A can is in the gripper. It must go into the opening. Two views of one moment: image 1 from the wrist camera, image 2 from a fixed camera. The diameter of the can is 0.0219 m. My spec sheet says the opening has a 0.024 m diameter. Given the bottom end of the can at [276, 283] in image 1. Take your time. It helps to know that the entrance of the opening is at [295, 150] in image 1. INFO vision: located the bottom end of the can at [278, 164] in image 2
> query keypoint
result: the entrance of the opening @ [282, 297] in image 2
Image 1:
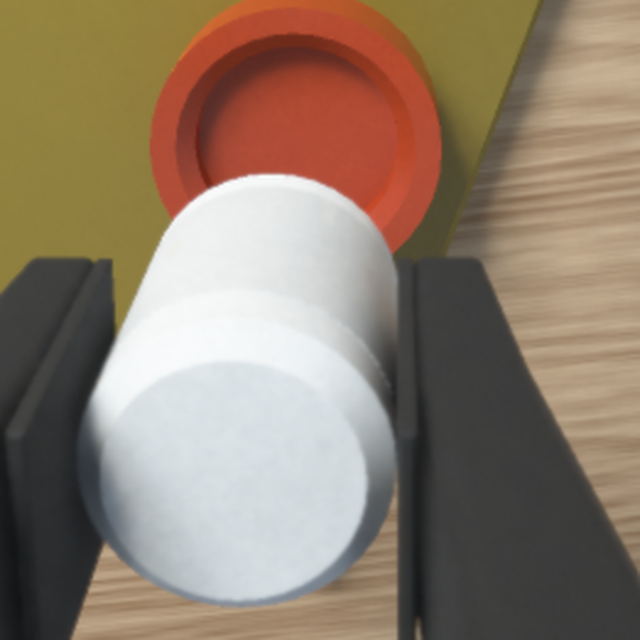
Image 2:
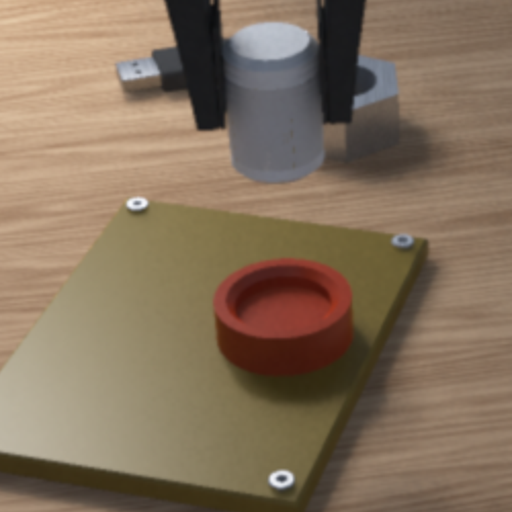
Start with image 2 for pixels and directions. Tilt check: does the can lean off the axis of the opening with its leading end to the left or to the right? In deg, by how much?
0 deg
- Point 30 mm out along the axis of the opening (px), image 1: [273, 248]
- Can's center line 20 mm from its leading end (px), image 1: [253, 390]
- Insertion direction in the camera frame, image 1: [0.00, -0.23, 0.97]
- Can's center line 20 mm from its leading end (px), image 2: [273, 90]
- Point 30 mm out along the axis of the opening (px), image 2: [275, 193]
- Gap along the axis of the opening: 38.1 mm
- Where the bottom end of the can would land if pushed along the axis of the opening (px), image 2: [286, 297]
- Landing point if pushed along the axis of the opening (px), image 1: [304, 151]
